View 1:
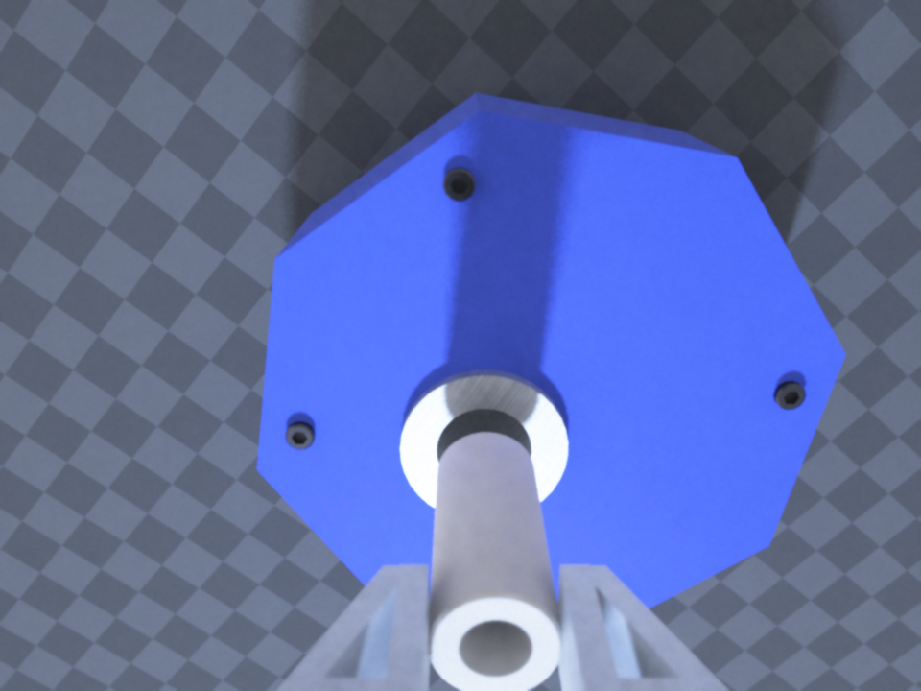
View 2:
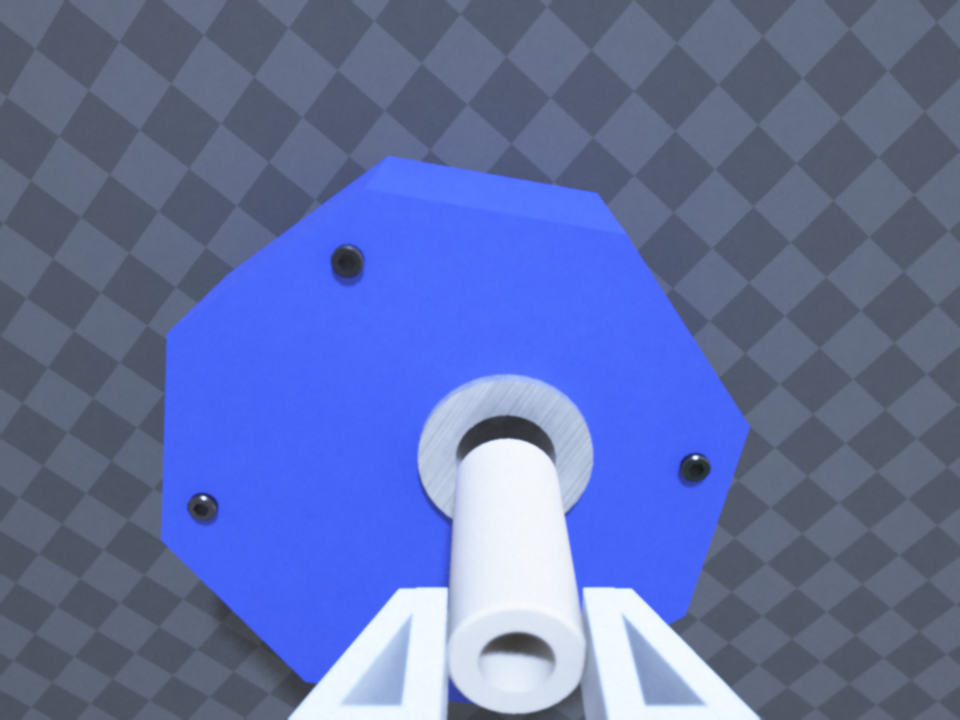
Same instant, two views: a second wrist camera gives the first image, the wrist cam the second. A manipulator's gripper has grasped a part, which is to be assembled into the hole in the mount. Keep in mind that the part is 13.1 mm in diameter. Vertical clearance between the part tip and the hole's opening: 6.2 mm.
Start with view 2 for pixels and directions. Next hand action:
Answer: It's lined up and straight, so slide it straight in.
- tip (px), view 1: [485, 475]
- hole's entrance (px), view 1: [484, 451]
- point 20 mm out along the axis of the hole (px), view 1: [489, 539]
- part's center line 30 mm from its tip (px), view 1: [495, 642]
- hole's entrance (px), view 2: [505, 460]
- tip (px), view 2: [506, 484]
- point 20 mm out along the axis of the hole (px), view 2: [510, 550]
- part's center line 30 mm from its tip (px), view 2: [516, 656]
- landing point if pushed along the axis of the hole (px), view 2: [505, 460]
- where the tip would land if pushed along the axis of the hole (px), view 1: [484, 451]
